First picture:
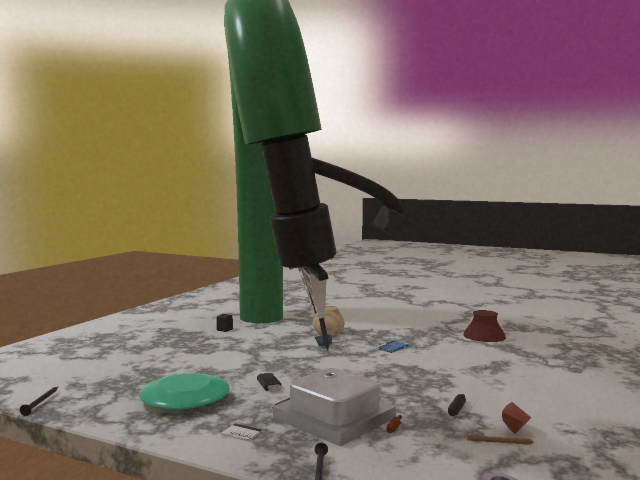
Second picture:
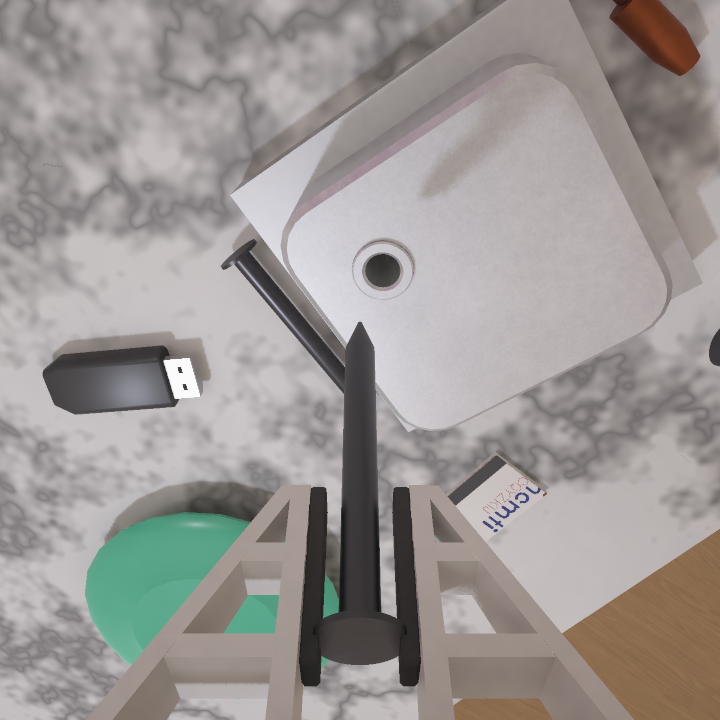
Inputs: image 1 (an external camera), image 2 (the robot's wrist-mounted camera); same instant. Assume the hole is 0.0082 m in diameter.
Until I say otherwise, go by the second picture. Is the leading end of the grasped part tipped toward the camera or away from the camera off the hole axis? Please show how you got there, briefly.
If it were straight, the grasped part would be seen about 26° from end-on
It's seen about 38° from end-on
Its back end leans 38 - 26 = 12° away from the camera, so its leading end points toward the camera
So: Toward
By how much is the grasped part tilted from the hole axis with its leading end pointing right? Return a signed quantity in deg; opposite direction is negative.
-5
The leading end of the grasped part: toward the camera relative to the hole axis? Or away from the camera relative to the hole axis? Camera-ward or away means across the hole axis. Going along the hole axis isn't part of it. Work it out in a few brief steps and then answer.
The second picture: leading end at (359, 323), hole at (382, 272)
The first picture: leading end at (328, 351), hole at (330, 374)
Let g be the gap along the axis, d the offset away from the second picture's camera, and s the offset to the right in the second picture
s ≈ -3.4 mm
In the second picture it looks 10.6 mm out along the axis: 0.36 g + 0.93 d + 0.03 s = 10.6
In the first picture it looks 23.9 mm out along the axis: 0.94 g - 0.05 d - 0.34 s = 23.9
Solving: g = 24.3 mm, d = 2.1 mm
So: Away
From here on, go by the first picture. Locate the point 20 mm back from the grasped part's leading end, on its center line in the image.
(324, 333)
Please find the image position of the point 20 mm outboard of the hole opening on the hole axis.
(330, 356)
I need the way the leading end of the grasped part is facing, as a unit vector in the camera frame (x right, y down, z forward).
[0.19, 0.95, 0.24]
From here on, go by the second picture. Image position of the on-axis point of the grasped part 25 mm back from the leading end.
(359, 411)
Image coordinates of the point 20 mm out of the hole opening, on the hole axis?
(378, 307)
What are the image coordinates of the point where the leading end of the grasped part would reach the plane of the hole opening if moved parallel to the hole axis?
(367, 278)
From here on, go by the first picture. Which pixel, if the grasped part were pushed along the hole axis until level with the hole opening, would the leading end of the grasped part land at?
(327, 373)
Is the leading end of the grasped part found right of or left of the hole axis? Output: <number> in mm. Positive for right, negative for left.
-2.4
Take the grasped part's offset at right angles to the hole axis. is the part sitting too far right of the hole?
no
